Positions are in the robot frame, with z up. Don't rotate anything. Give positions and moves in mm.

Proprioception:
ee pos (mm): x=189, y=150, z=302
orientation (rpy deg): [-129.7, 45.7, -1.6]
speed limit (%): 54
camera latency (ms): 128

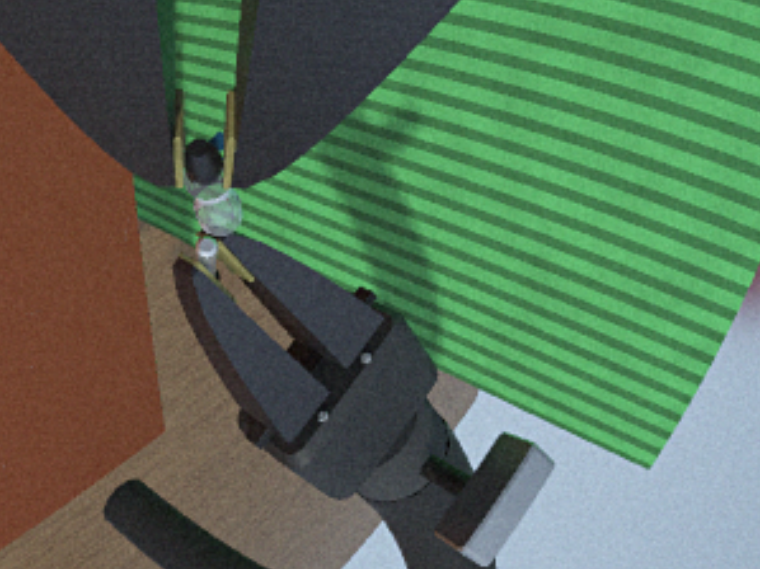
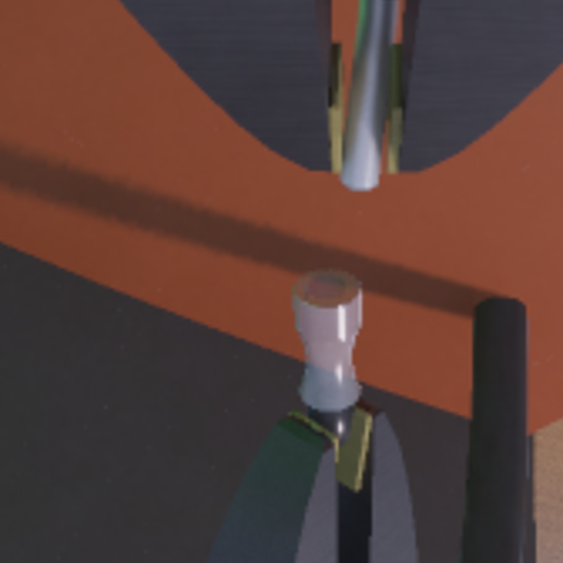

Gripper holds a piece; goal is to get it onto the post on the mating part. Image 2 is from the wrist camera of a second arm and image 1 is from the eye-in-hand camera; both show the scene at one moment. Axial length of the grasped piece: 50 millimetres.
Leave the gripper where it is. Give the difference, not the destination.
x=0, y=0, z=0
